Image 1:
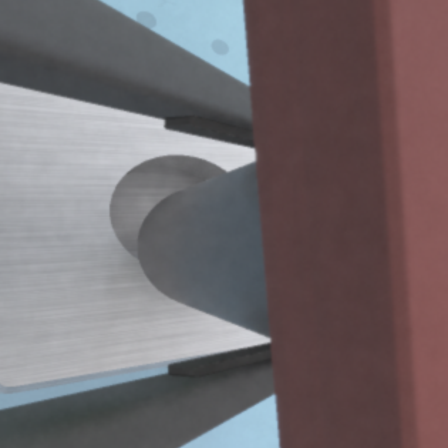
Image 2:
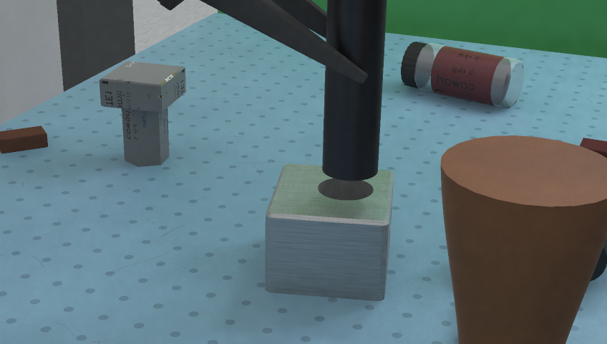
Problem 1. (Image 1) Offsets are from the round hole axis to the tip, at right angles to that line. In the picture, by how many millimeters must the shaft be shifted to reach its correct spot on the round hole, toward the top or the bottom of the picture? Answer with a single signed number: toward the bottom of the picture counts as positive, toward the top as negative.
-8 mm
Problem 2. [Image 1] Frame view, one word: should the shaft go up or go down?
up
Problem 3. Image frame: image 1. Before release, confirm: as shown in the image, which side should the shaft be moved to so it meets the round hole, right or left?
Left
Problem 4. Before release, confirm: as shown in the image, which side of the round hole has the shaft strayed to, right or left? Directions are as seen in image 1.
Right
